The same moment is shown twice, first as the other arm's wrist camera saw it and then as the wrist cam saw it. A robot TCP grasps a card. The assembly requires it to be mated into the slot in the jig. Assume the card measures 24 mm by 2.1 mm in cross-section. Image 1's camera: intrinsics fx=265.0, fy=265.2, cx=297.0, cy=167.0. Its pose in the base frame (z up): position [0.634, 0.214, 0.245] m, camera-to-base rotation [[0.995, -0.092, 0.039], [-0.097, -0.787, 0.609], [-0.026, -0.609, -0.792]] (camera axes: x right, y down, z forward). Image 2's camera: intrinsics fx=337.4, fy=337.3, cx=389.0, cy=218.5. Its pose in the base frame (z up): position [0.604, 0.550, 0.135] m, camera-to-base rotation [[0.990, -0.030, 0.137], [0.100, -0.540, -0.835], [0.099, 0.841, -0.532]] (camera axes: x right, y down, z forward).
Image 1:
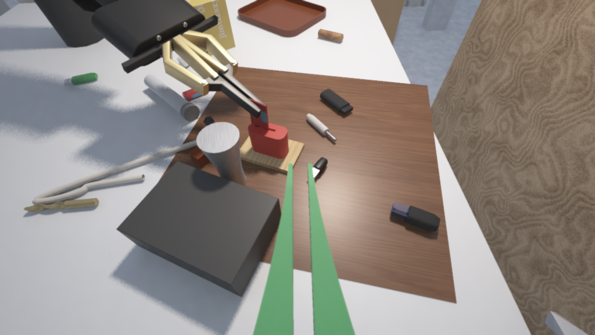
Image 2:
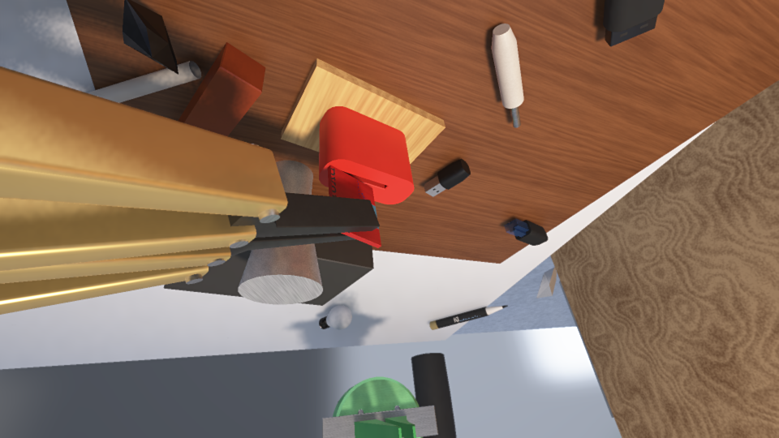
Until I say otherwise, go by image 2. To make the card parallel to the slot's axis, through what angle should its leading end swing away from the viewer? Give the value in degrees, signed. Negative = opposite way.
-5
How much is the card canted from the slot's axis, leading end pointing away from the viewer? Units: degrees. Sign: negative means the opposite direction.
5
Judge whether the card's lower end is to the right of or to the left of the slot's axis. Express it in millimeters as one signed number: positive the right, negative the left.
-5.4
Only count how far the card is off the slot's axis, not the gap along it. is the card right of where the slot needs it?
no
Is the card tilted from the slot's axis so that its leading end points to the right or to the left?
Left
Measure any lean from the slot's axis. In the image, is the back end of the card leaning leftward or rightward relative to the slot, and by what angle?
Rightward, 2°
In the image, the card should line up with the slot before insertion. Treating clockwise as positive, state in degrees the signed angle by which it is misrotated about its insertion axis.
+13°
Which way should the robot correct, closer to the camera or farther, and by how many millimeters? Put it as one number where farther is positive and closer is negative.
+2.8 mm
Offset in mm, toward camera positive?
2.8 mm
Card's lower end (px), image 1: (260, 126)
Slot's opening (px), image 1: (265, 128)
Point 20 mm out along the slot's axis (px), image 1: (262, 114)
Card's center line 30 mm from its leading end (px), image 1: (257, 103)
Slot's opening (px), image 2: (363, 180)
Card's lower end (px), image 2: (351, 178)
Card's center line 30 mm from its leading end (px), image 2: (357, 233)
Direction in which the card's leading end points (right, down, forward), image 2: [-0.14, -0.79, 0.59]
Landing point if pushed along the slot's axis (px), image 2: (351, 177)
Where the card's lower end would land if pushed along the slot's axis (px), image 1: (260, 126)
